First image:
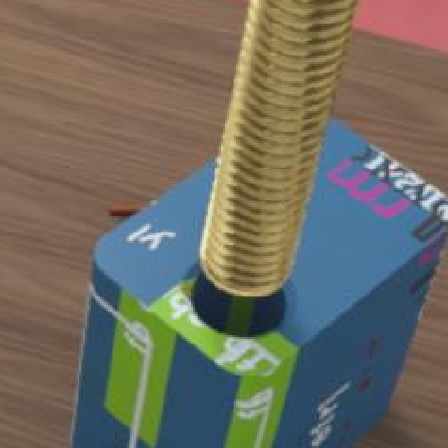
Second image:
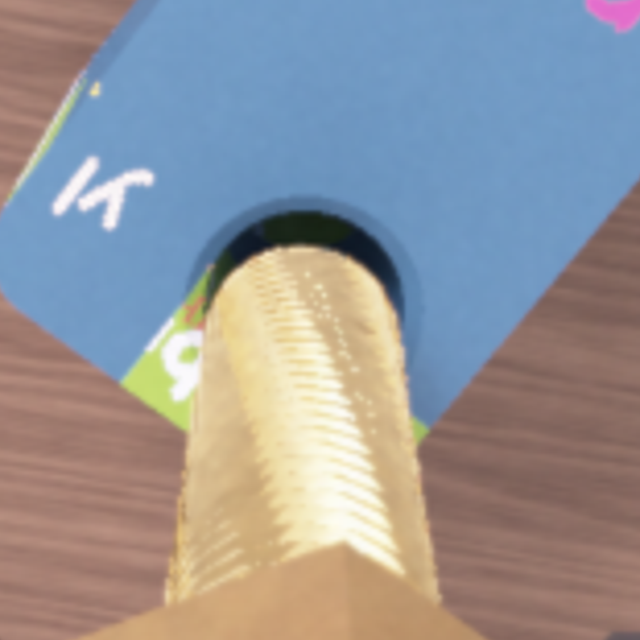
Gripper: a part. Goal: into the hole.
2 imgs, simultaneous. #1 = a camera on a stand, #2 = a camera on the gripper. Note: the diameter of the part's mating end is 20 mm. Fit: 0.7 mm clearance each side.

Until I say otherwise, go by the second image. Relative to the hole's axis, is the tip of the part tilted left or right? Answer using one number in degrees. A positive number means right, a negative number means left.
0
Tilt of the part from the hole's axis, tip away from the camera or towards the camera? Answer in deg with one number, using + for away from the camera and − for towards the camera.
0
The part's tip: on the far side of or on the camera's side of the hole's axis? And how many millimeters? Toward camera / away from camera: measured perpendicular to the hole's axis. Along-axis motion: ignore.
camera's side, 0.3 mm
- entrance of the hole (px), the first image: (239, 294)
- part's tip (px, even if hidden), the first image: (244, 265)
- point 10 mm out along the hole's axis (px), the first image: (246, 264)
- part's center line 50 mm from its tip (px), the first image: (283, 95)
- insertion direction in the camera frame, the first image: [-0.07, 0.68, 0.73]
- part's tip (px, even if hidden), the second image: (301, 336)
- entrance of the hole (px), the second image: (303, 313)
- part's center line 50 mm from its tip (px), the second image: (301, 525)
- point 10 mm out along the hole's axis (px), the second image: (304, 341)
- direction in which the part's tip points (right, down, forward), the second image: [0.00, -0.27, 0.96]
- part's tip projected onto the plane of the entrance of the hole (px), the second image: (301, 310)
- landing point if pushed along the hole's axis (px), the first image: (238, 292)
